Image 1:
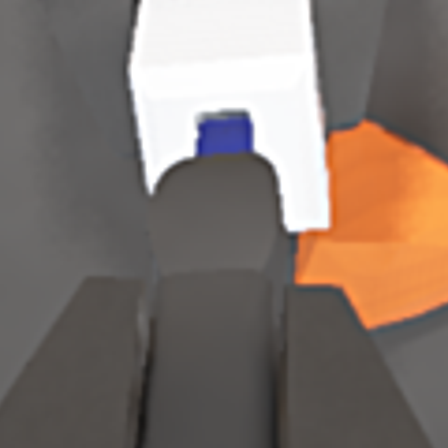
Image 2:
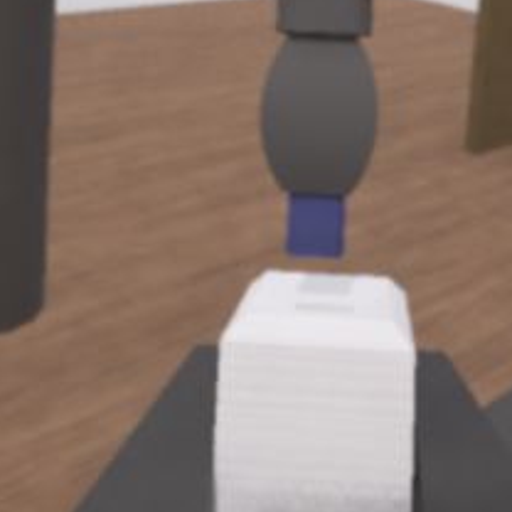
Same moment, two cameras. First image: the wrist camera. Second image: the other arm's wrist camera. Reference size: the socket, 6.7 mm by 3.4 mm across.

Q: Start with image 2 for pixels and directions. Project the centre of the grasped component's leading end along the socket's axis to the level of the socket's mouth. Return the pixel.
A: (312, 317)

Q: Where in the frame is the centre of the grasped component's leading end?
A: (314, 254)

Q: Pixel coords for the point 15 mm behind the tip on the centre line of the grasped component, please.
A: (321, 113)

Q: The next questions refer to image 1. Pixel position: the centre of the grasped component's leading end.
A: (226, 130)

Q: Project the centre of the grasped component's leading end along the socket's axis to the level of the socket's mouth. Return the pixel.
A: (228, 90)

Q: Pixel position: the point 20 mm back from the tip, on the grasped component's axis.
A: (218, 279)

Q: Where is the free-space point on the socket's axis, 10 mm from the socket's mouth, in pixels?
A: (219, 186)

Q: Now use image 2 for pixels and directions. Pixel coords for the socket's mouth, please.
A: (323, 307)

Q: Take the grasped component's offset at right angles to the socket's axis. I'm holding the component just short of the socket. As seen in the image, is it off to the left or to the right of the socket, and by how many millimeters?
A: To the left, 1.2 mm

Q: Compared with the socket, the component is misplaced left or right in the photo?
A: Left

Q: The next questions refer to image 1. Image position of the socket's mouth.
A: (223, 121)

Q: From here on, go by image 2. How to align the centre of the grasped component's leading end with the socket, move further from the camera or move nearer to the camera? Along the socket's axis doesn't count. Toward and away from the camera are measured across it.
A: further

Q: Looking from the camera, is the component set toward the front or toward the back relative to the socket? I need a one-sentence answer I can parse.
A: It is set toward the front.

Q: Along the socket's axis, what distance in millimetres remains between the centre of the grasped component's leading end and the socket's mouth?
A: 6.4 mm
